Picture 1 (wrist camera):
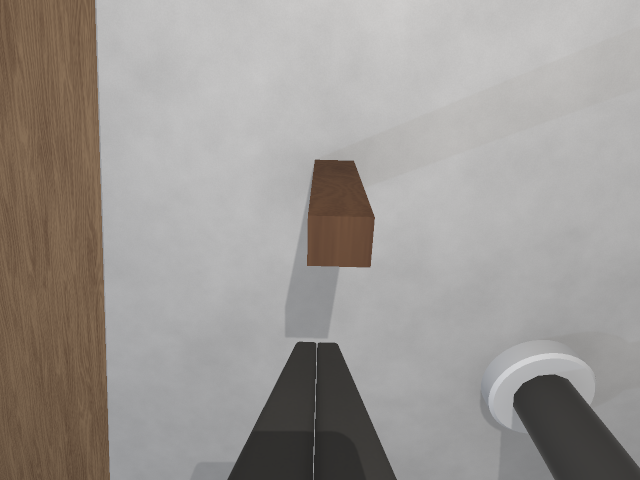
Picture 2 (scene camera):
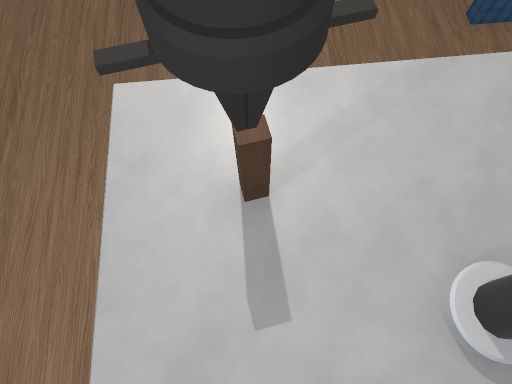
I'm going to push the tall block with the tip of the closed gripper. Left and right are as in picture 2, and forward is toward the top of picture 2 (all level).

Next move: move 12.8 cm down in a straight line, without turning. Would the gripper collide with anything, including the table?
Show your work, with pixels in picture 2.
Path of the gripper's tip: (245, 126) to (251, 198)
Height above the table: 16.2 cm to 3.4 cm
After 8.7 cm, a finger hits the tall block at (240, 145).
Answer: Yes.
